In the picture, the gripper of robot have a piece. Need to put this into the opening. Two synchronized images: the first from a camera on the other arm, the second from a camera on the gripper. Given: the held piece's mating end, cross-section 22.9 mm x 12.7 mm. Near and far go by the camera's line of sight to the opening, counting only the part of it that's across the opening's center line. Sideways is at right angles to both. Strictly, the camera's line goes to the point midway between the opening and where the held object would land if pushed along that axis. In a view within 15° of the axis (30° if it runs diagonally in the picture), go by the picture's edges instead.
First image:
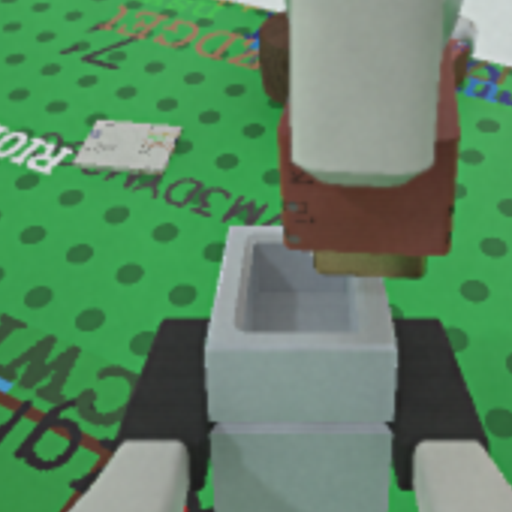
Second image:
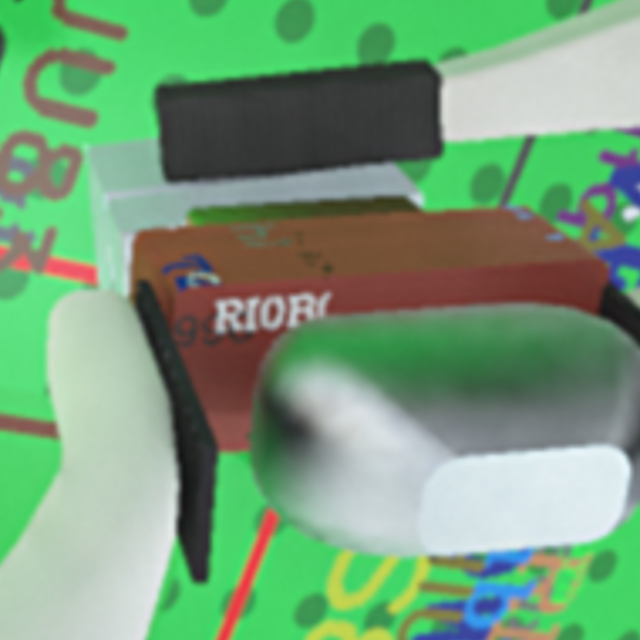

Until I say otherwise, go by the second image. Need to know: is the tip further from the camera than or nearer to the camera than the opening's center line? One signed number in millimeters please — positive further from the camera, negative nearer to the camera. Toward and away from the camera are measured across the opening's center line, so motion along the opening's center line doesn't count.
-8

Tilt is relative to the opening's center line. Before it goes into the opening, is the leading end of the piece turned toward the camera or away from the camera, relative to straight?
toward

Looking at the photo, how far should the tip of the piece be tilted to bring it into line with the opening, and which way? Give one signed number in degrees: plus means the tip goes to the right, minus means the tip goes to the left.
6°

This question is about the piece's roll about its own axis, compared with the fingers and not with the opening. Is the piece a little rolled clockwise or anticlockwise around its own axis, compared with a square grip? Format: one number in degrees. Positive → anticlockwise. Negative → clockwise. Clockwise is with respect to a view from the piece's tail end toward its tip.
0

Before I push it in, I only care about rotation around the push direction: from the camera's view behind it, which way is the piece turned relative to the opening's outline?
Clockwise
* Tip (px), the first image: (373, 224)
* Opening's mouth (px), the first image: (301, 276)
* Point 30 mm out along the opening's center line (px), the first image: (301, 42)
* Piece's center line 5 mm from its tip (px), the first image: (374, 189)
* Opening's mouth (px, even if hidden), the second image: (276, 306)
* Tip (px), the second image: (290, 257)
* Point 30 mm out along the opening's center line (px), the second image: (360, 451)
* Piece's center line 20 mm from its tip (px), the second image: (379, 349)
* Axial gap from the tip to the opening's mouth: 7 mm
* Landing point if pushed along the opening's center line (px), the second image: (271, 228)
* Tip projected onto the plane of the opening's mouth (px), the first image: (371, 276)
